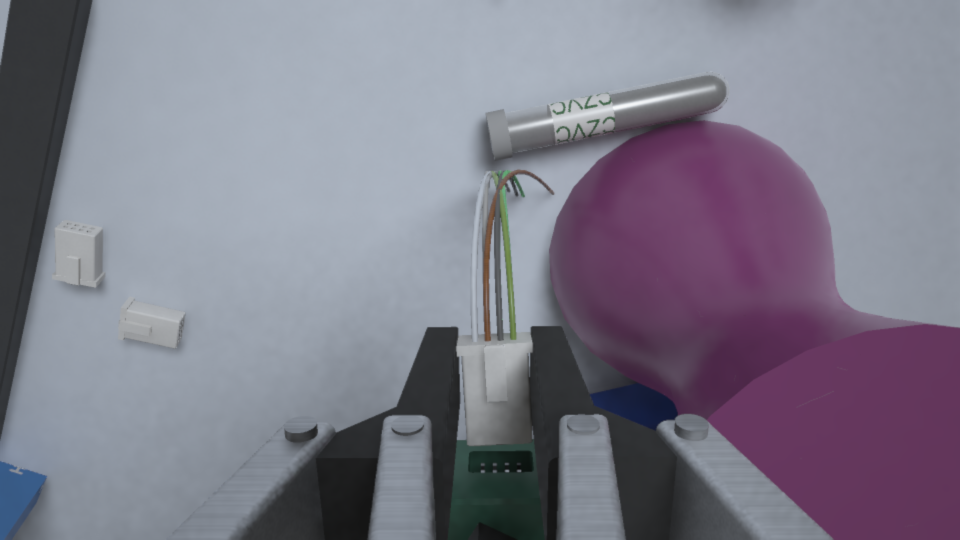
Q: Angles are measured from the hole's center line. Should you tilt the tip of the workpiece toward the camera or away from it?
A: away

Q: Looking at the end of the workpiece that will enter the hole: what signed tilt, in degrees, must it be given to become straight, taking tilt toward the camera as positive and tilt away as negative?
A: -8°

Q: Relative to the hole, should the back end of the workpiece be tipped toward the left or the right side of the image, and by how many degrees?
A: Toward the right side, 2 degrees

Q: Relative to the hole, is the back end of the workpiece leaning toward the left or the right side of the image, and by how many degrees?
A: Toward the left side, 2 degrees
